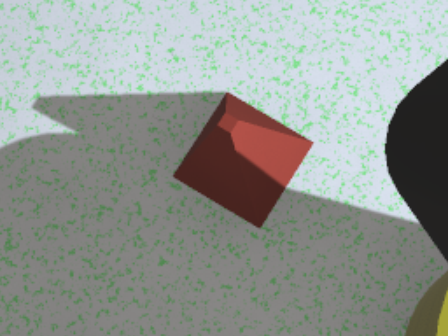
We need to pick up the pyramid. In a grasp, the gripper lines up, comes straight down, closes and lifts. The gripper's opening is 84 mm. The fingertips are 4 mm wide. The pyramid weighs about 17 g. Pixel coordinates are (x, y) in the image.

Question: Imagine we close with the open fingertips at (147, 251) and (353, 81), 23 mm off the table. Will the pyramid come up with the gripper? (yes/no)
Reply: no
